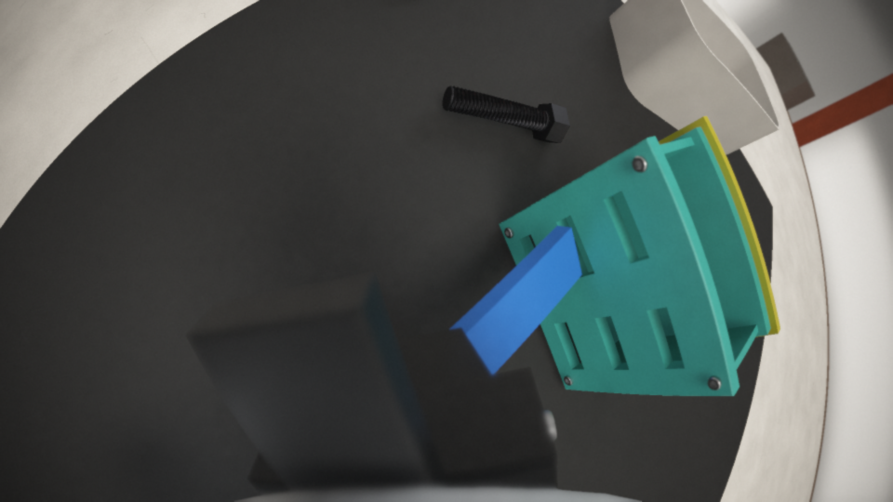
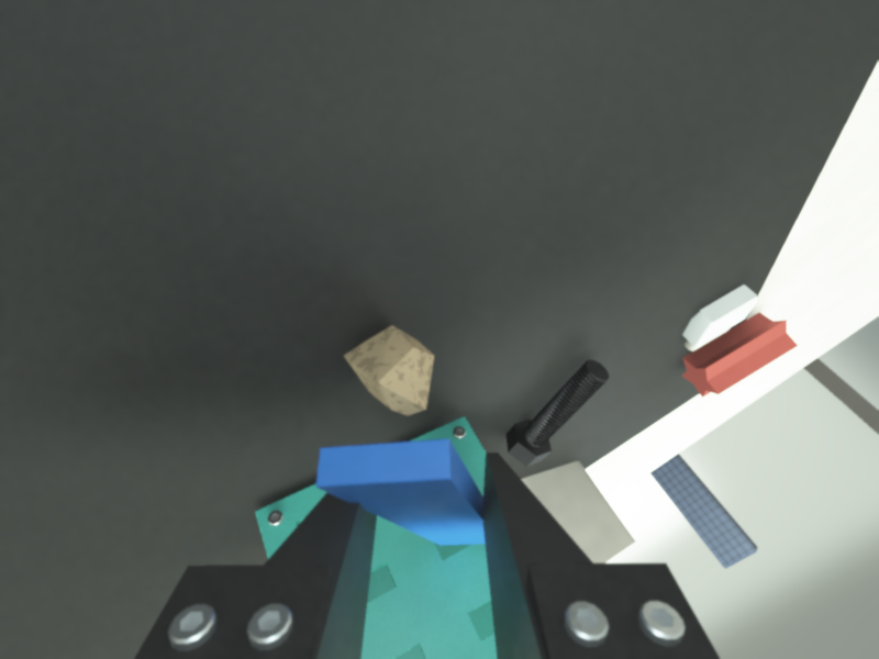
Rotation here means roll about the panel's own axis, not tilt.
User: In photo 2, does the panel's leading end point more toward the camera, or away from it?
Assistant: away

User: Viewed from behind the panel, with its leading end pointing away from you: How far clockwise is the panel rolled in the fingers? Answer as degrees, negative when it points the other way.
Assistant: -1
